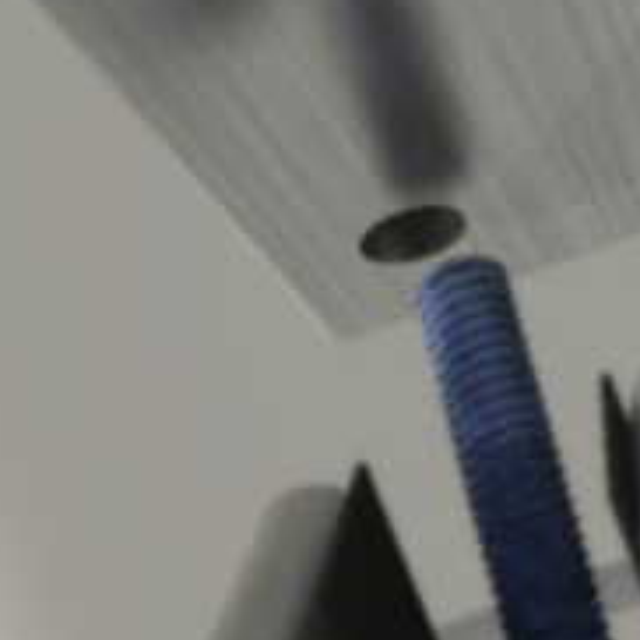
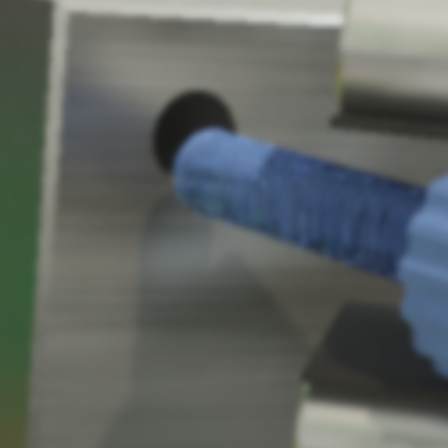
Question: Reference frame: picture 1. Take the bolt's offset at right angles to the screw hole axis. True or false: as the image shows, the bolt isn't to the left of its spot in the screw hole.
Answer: True

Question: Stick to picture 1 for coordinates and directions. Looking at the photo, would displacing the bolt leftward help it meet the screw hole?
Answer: Yes

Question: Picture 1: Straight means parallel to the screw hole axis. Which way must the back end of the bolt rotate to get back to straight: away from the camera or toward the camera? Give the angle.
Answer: Away from the camera, 4°

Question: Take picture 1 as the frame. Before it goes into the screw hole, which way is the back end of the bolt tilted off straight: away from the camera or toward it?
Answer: The back end is tilted 4° toward the camera.

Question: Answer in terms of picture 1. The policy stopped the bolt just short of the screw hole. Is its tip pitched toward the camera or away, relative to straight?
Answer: Its tip is pitched away from the camera.
